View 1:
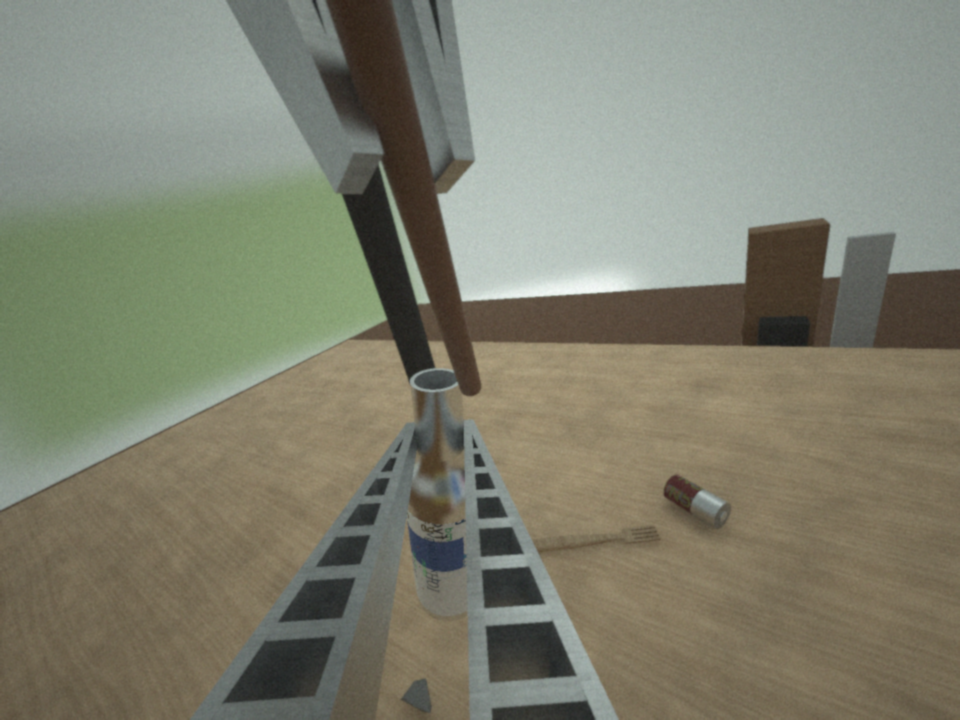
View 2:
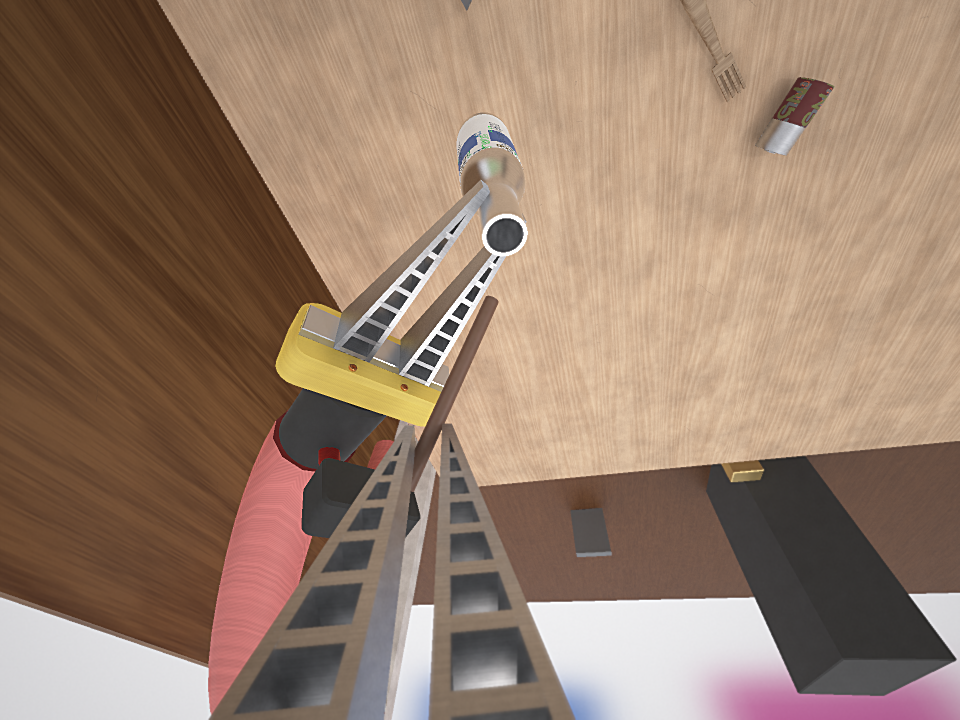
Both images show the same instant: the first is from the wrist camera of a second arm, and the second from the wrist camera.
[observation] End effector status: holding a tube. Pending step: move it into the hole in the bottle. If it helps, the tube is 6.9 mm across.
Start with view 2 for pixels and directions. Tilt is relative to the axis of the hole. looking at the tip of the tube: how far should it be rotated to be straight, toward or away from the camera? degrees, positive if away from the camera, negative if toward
+17°
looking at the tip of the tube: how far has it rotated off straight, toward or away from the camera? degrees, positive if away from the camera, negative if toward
-17°
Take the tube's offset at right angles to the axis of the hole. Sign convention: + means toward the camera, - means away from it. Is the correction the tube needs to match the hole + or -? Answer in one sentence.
The correction is +.
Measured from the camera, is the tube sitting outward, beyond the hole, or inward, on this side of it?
Outward
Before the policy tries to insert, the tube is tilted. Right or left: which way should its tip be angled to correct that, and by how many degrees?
Left, 30 degrees
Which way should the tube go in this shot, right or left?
It should go right.
